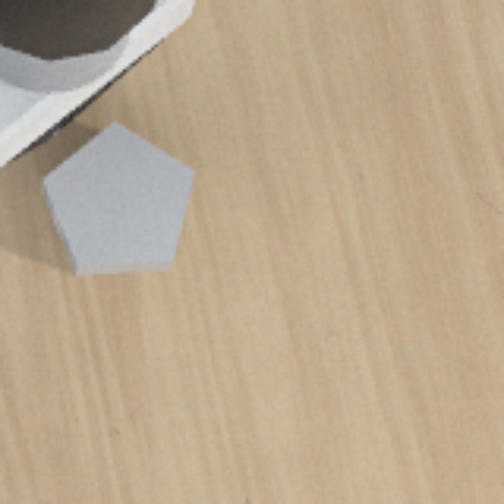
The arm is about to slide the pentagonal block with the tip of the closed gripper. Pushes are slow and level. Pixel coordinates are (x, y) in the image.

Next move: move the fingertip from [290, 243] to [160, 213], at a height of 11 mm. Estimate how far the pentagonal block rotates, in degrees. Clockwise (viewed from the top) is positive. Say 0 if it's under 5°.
0
